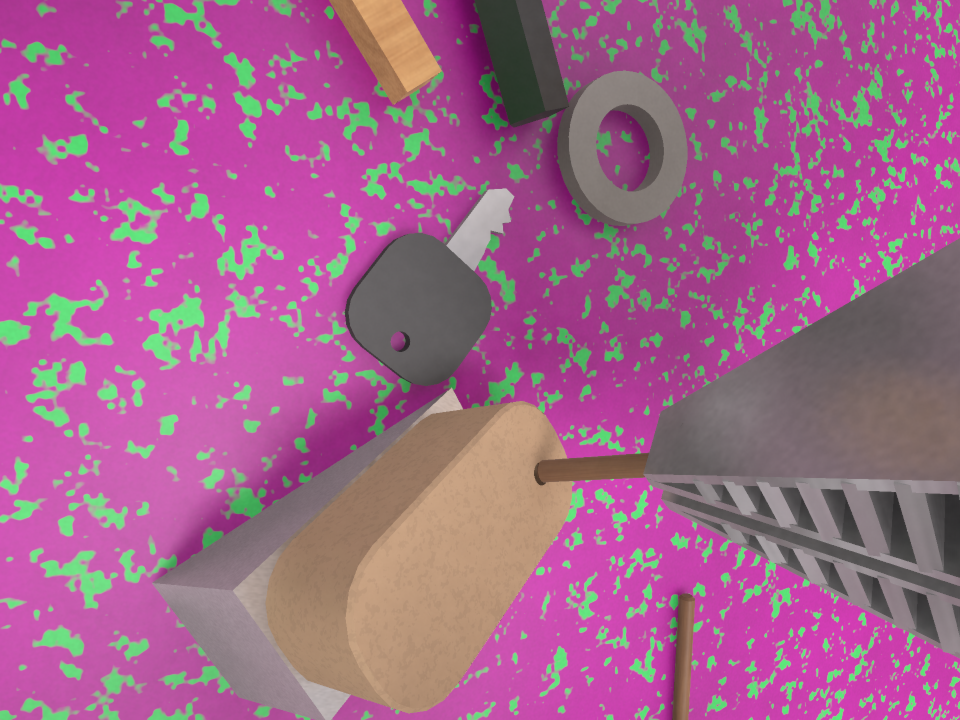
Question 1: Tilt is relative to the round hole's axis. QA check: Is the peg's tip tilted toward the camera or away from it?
The tip is tilted 7° toward the camera.
